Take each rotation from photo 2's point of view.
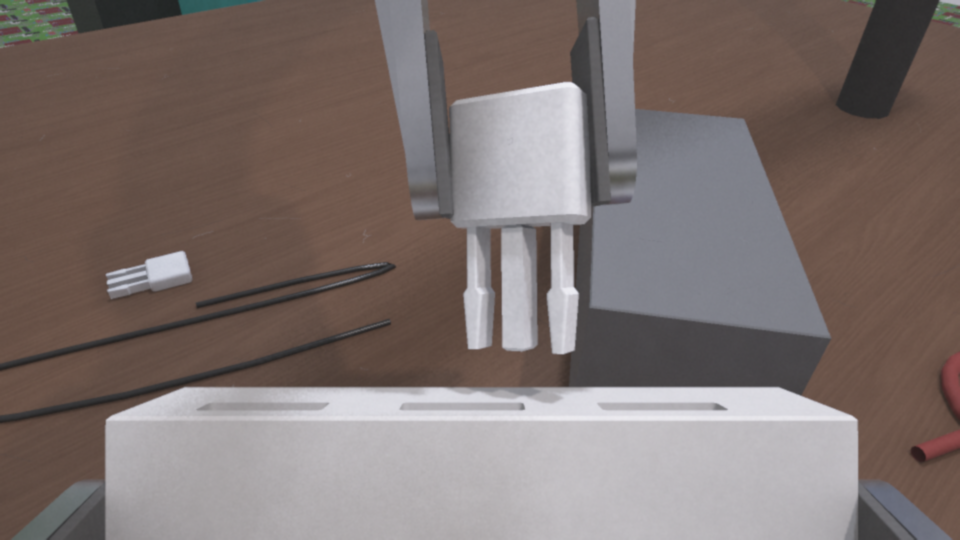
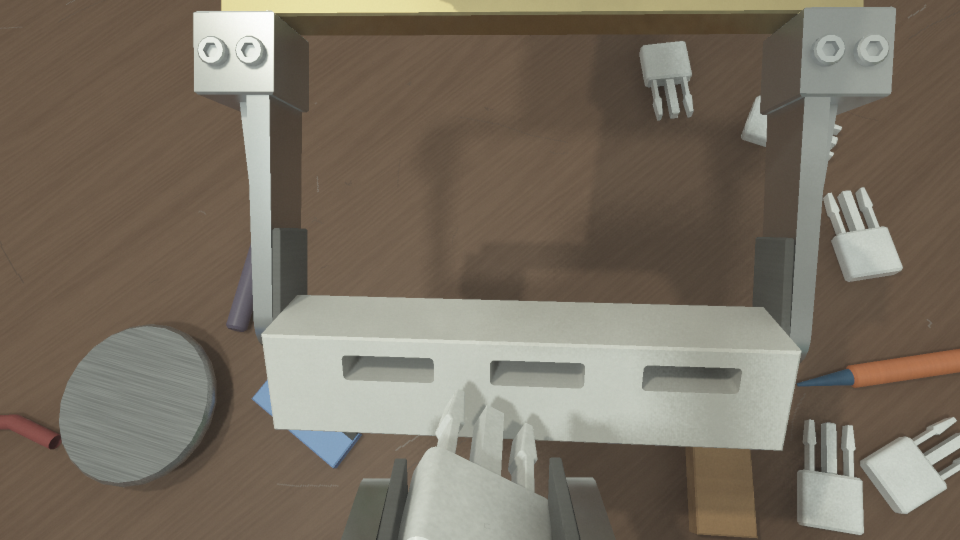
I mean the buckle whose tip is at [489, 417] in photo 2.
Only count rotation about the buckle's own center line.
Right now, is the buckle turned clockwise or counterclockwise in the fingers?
Clockwise

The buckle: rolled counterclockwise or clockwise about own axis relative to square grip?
Clockwise
